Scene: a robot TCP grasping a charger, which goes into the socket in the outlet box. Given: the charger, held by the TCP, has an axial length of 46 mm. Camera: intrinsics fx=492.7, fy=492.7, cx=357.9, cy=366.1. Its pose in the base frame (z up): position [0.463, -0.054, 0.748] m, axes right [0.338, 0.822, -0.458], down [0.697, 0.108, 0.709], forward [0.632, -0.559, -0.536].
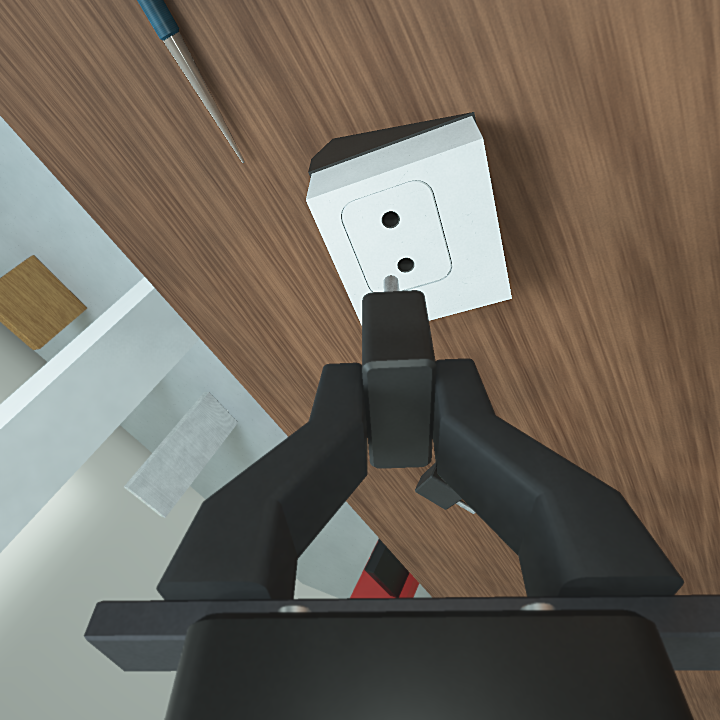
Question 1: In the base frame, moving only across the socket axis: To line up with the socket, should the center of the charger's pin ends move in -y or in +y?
+y

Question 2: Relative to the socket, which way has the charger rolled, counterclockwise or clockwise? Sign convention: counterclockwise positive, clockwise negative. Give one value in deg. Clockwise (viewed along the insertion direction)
-16

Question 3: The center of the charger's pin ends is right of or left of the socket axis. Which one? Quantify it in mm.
3.8 mm left

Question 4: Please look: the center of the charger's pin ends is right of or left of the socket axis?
Left

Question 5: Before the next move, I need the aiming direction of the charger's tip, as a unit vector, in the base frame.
[0.00, -0.48, -0.88]

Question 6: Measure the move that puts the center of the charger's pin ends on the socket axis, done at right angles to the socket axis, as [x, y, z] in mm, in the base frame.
[-0.1, 3.4, -1.8]

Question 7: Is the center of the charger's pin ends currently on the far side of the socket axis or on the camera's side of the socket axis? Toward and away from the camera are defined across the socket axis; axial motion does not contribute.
Far side

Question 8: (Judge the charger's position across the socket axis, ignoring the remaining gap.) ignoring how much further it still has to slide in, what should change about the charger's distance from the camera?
make it closer

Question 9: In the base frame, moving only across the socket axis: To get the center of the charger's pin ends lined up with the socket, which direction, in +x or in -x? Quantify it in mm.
0.1 mm -x

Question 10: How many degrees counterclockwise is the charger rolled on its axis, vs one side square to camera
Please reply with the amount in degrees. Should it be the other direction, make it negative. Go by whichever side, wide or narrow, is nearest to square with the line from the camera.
-2

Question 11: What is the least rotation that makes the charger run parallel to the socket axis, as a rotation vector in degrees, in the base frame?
[1, 0, 0]

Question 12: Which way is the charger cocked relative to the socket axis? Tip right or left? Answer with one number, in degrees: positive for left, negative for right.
+1

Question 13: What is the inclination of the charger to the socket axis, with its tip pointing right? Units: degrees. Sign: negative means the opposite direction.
-1
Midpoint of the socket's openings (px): (398, 243)
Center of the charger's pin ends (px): (391, 307)
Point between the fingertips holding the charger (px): (398, 394)
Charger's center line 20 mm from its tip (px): (394, 349)
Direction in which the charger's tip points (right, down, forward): [0.01, -0.67, 0.74]
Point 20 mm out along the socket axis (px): (401, 273)
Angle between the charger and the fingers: 1°
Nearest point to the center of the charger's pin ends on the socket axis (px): (403, 303)
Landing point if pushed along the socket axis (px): (388, 246)
